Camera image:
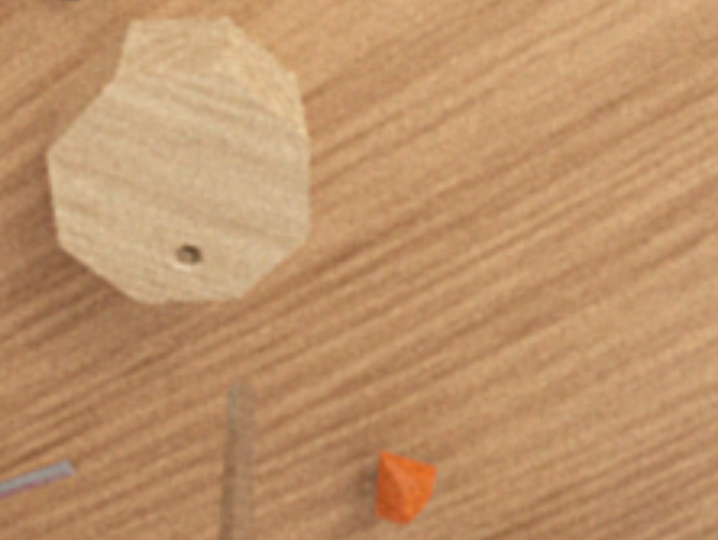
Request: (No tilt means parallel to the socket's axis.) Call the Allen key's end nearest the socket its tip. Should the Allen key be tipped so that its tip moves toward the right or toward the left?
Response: Its tip should move toward the left.
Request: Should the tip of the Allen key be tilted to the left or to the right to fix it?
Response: The tip should be tilted to the left.
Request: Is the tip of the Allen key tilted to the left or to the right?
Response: The tip is tilted to the right.
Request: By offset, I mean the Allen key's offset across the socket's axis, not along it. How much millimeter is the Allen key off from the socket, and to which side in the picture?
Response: 11 mm to the right
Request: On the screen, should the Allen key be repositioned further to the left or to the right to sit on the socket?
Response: It should be repositioned further to the left.
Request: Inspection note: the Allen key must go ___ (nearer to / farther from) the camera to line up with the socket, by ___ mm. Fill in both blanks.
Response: Nearer to, 4 mm
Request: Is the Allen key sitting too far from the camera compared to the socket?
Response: Yes
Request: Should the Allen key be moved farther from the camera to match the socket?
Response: No
